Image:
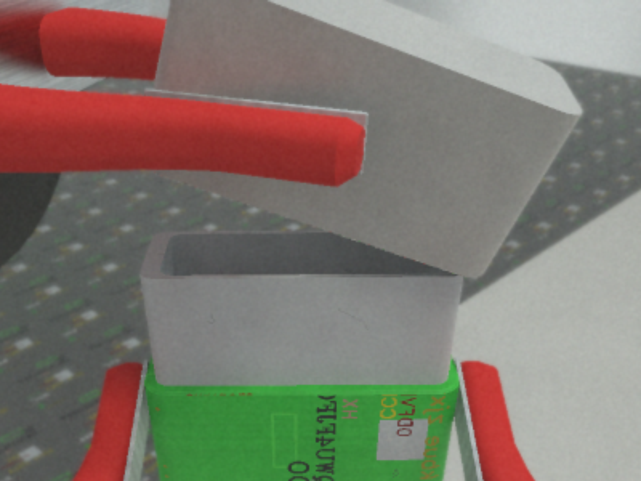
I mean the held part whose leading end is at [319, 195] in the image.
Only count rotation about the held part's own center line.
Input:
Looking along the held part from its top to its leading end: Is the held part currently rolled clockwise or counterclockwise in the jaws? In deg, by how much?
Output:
13° counterclockwise

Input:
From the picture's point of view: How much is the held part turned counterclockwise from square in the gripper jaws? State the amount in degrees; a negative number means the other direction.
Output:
13

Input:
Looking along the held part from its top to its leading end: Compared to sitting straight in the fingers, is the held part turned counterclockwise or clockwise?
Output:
Counterclockwise
